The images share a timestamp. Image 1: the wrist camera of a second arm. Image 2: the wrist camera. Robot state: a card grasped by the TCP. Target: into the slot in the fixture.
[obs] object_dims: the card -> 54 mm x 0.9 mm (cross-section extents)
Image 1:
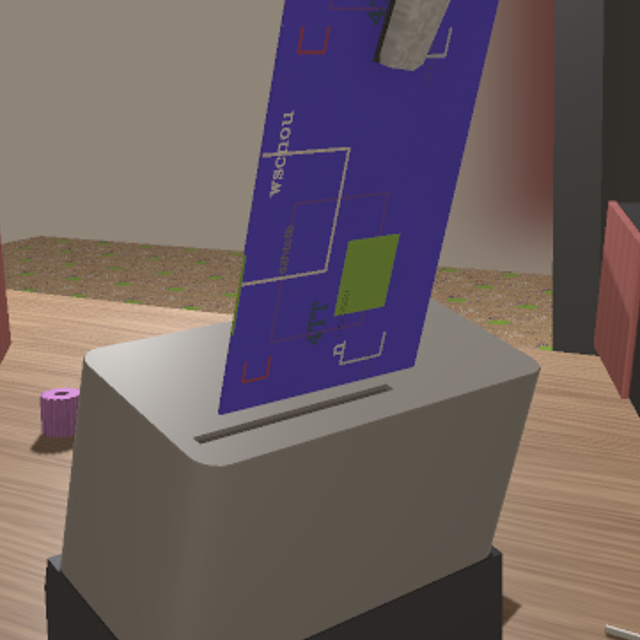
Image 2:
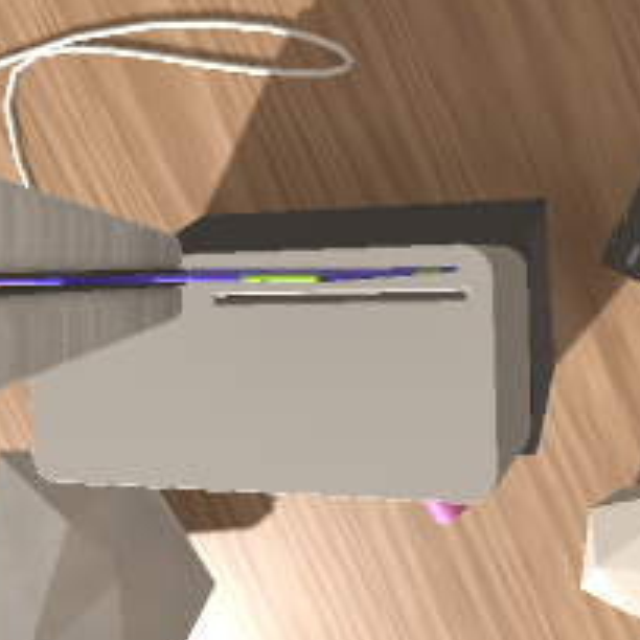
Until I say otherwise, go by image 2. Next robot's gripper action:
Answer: Move the card 5.7 mm toward the bottom of the picture and 0.8 mm further from the camera. Then slide it straight in.
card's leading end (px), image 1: (322, 389)
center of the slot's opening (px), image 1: (299, 411)
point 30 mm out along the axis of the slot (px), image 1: (323, 289)
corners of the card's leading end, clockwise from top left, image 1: (223, 412), (406, 366), (409, 368), (225, 414)
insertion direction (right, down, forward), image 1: [-0.16, 0.92, 0.37]
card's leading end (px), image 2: (323, 270)
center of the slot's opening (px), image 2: (334, 297)
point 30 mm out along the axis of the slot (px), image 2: (285, 303)
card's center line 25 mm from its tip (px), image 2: (279, 271)
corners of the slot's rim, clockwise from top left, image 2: (218, 295), (461, 290), (461, 298), (219, 302)
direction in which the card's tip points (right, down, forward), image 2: [0.34, -0.03, 0.94]
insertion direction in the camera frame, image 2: [0.34, -0.03, 0.94]
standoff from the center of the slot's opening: 9.0 mm
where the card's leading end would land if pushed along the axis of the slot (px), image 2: (336, 269)
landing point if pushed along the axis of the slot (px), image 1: (315, 425)
